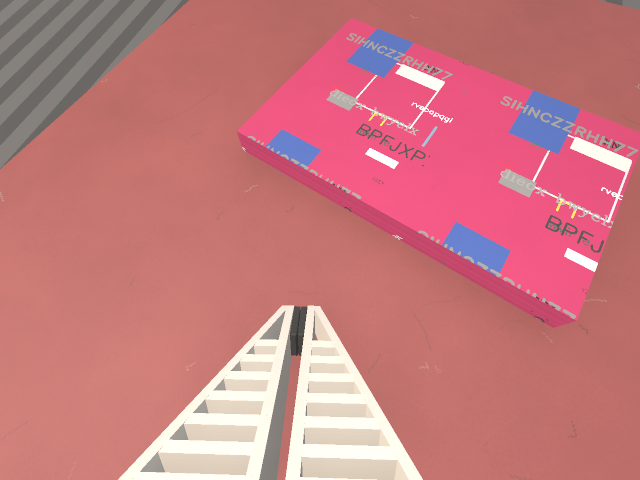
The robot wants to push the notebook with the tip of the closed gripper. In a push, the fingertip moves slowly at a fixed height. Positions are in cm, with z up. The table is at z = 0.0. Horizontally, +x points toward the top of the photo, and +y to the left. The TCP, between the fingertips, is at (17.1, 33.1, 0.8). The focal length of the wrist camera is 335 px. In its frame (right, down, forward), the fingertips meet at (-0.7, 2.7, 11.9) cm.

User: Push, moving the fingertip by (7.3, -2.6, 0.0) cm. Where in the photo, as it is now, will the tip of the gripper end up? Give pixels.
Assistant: (363, 153)

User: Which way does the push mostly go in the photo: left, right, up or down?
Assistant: up

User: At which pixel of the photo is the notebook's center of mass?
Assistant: (432, 142)

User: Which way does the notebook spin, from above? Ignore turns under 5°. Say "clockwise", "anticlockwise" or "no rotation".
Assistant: clockwise

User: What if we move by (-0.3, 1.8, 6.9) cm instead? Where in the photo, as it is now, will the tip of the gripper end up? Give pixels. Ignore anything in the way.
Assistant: (161, 243)

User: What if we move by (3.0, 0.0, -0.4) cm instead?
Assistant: (303, 243)
